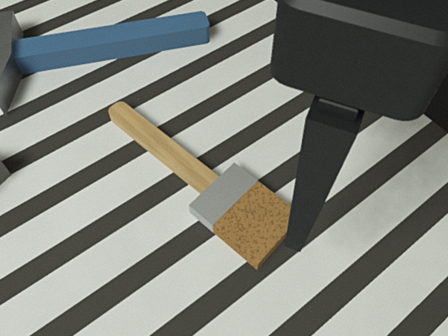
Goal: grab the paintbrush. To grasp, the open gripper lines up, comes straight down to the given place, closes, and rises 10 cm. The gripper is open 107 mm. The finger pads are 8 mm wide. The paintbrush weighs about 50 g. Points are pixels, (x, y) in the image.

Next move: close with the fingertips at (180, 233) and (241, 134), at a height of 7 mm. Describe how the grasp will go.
It's held firmly, and lifts cleanly.
